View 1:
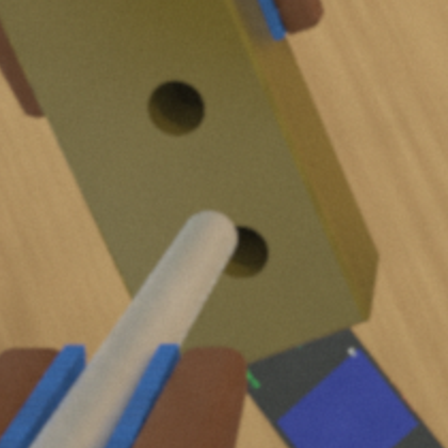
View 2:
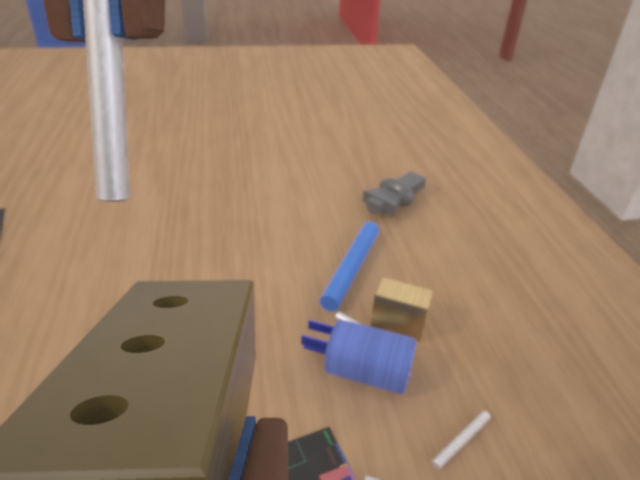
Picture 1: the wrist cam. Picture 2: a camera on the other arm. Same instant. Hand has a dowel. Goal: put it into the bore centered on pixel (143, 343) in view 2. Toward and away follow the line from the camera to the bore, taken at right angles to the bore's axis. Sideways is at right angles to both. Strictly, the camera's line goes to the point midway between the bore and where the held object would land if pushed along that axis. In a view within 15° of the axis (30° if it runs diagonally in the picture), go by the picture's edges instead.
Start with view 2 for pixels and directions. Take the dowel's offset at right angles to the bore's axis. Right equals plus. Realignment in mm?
2.7 mm

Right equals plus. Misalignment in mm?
-2.7 mm

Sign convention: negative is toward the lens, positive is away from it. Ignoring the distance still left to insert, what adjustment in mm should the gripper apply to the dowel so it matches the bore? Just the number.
-10.8

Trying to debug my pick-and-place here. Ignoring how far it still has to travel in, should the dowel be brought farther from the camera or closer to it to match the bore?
Closer

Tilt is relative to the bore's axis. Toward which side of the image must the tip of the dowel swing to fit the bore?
Right
